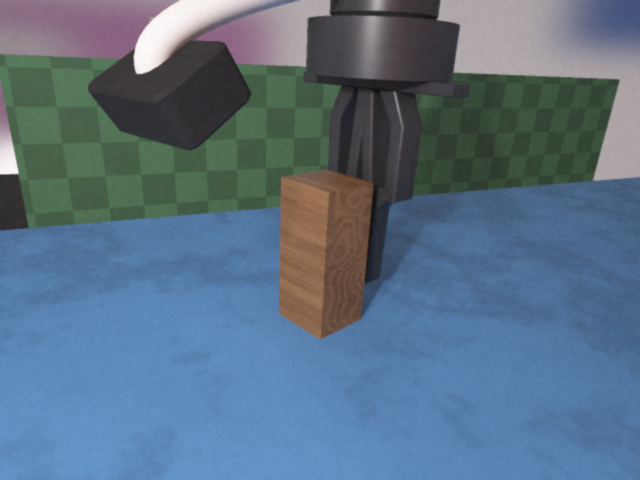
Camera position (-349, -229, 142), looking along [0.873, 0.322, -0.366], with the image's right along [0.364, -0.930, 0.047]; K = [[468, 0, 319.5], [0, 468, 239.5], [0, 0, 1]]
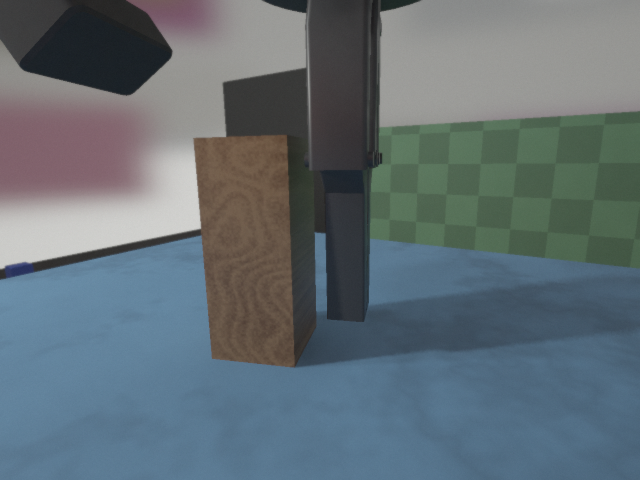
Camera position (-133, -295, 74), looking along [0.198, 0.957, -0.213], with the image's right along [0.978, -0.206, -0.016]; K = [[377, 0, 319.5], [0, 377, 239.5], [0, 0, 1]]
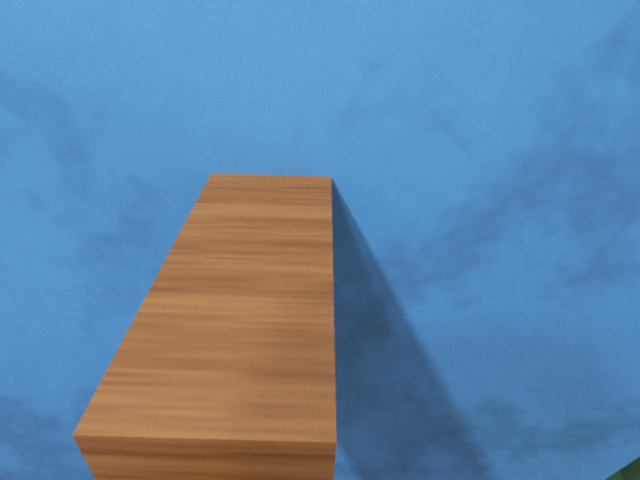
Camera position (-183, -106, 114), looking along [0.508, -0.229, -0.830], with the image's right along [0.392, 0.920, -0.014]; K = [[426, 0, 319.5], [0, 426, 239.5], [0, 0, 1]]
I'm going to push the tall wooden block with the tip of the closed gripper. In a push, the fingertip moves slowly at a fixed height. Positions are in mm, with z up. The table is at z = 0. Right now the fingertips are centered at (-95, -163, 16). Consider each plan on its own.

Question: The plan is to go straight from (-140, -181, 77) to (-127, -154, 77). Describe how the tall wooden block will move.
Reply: It starts to tip over.

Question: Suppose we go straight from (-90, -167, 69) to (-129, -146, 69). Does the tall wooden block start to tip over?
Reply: Yes

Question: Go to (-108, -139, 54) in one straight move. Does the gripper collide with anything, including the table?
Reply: Yes

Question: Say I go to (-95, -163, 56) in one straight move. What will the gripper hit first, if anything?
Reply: Nothing

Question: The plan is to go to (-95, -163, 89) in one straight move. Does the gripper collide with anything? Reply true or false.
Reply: false

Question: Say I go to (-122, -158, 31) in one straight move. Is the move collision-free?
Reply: No
